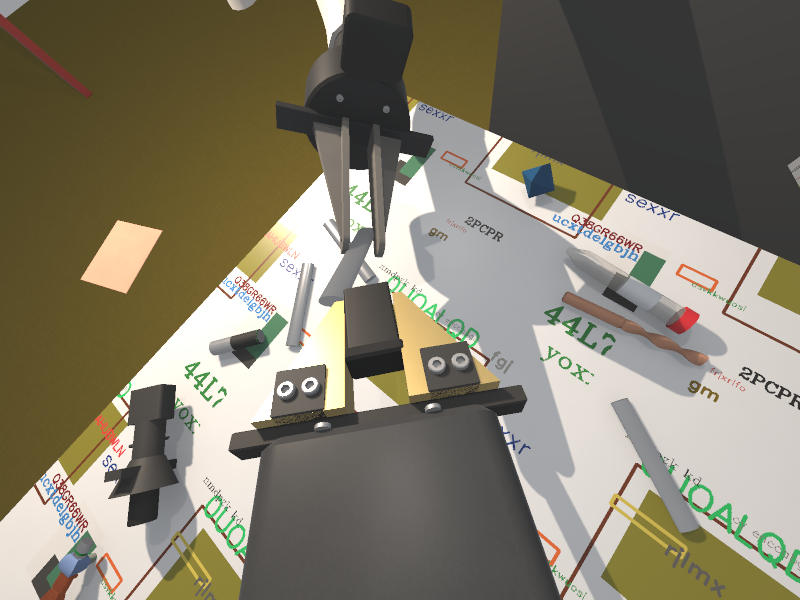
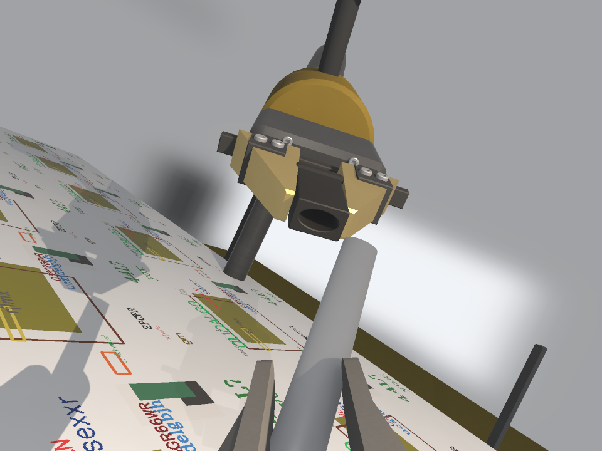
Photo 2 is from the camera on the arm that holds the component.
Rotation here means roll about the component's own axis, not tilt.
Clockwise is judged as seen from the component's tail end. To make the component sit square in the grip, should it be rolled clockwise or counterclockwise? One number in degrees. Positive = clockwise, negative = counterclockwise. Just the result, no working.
-18
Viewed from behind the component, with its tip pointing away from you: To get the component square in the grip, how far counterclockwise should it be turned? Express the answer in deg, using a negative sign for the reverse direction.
+18
